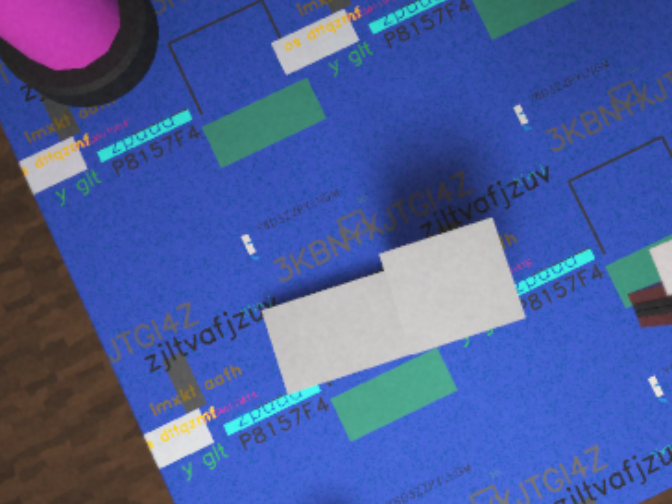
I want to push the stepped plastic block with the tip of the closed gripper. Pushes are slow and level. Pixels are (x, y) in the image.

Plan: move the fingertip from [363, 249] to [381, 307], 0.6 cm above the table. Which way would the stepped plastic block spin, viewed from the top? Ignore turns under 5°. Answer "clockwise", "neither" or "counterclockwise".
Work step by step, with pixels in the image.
In the image, it goes mostly down.
The center of mass is at [429, 299].
The push's line passes left of the center of mass.
Pushing down, left of the center of mass, turns it counterclockwise.
Answer: counterclockwise
